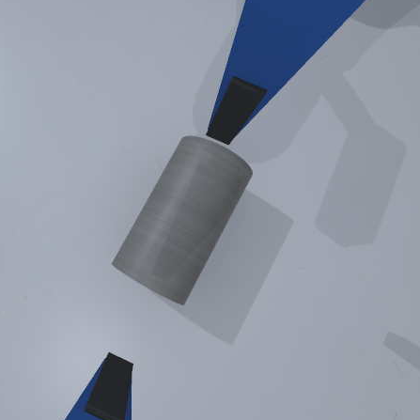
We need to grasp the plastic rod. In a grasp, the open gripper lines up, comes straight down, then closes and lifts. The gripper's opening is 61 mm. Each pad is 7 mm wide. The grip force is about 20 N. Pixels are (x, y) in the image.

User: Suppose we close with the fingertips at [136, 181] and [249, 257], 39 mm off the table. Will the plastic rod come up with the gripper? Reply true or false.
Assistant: false
